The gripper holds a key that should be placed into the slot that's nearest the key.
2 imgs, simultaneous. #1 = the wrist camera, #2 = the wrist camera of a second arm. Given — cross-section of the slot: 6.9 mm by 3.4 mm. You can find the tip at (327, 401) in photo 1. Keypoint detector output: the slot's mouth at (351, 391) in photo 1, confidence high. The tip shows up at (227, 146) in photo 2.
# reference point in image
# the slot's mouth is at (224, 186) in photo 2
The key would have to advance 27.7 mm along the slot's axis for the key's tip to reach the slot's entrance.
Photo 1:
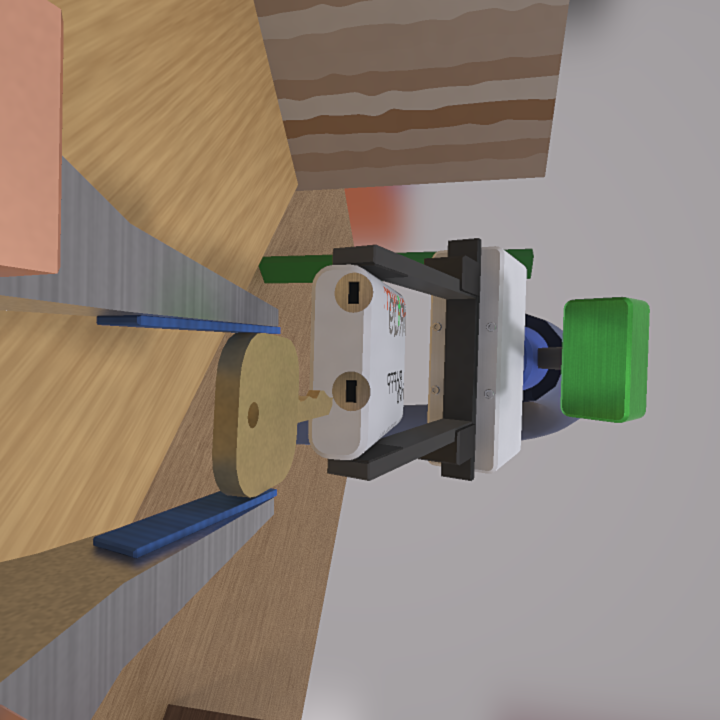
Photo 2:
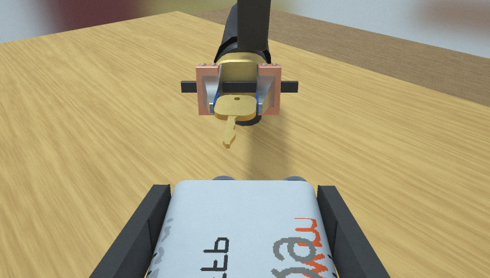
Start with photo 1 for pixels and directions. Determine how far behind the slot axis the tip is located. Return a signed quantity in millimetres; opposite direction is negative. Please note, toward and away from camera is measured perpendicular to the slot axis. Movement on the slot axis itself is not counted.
-1.4
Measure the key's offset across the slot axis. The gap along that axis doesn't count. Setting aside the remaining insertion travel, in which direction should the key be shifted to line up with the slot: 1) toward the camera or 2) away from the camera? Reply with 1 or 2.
2
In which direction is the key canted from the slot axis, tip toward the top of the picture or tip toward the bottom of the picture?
Down
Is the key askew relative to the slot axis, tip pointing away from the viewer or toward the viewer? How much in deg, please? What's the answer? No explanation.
Away, 3°
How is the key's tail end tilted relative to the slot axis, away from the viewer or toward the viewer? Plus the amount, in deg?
Toward, 3°
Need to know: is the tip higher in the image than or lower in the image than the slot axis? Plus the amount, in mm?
Lower, 0.6 mm
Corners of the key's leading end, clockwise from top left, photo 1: (322, 397), (332, 397), (332, 405), (321, 404)
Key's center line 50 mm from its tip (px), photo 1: (235, 415)
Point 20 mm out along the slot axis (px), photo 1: (331, 397)
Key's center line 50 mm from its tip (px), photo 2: (237, 99)
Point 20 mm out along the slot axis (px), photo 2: (227, 158)
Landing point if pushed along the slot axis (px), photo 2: (223, 183)
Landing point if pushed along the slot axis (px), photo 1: (355, 391)
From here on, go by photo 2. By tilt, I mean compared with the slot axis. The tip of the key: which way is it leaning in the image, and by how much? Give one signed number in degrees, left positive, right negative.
3°
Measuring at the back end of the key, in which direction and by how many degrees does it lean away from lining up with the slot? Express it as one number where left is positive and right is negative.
-3°
